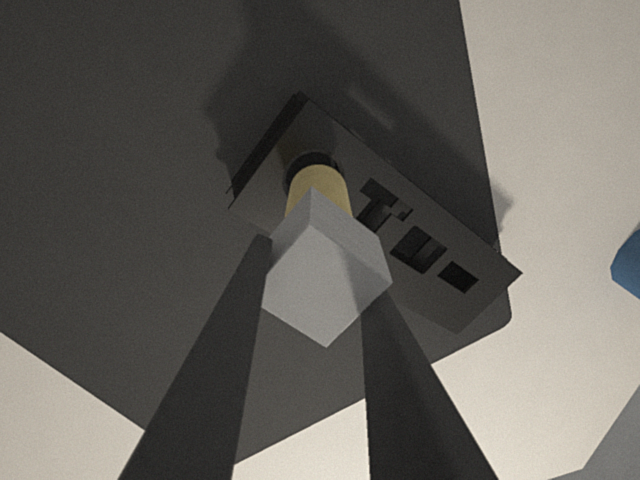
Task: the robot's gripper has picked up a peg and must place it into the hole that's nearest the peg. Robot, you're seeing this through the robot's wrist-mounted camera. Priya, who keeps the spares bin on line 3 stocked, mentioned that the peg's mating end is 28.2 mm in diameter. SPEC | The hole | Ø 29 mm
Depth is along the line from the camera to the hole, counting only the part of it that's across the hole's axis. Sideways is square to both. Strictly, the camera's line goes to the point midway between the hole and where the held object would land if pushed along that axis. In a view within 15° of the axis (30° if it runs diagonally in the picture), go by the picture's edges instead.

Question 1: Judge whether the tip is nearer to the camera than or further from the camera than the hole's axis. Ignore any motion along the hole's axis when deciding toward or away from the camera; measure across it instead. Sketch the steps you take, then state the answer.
Tip at x=318, y=191, hole at x=313, y=179
Gap along the axis ≈ 9.0 mm
Pushed straight in, it lands at x=314, y=184
Its miss has a component of 3.7 px further from the camera
Scale that way ≈ 1.73 px/mm
Offset = 3.7 / 1.73 = 2.1 mm
So: Further

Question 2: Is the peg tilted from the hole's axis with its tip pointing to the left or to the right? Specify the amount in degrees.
Right, 9 deg

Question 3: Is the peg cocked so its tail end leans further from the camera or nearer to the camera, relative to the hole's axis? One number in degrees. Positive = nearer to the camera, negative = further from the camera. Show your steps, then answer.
Tip at x=318, y=191
50 mm back along its center line: x=318, y=233
If it were straight, that would be at x=349, y=244
The difference has a component of 22.8 px nearer to the camera
At about 2.05 px/mm, that's 22.8 / 2.05 = 11.1 mm
Its tail end leans asin(11.1 / 50) = 13° that way, so its tip points further from the camera
So: 13
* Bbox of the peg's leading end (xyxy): [294, 167, 342, 213]
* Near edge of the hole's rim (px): x=300, y=157
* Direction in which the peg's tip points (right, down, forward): [-0.01, -0.44, 0.90]
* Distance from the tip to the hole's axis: 2.4 mm
